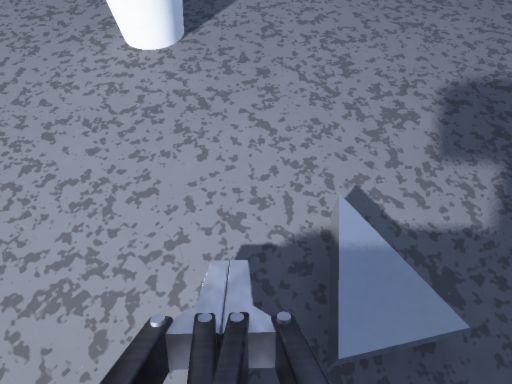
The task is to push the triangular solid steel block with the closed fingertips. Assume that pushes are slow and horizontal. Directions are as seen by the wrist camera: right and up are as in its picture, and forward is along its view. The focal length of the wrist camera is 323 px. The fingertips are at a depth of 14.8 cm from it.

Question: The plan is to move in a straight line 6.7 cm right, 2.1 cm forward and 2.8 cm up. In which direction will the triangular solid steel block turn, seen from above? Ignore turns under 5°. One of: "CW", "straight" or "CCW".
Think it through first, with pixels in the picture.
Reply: The push goes from [230, 273] to [360, 210].
In the picture, it goes mostly right.
The center of mass is at [371, 291].
The push's line passes above the center of mass.
Pushing right, above the center of mass, turns it clockwise.
Answer: CW
